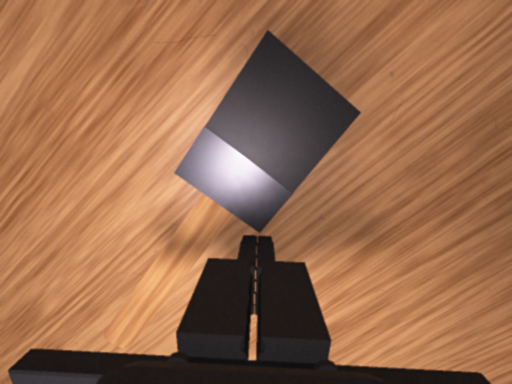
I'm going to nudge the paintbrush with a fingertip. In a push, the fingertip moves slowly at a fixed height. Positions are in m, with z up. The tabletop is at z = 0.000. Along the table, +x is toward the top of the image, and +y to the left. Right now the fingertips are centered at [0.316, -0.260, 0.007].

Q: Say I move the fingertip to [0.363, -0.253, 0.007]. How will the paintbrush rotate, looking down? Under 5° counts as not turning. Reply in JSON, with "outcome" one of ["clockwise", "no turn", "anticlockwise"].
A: {"outcome": "anticlockwise"}

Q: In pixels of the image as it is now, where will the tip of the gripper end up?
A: [242, 172]

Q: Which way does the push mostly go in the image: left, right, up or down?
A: up
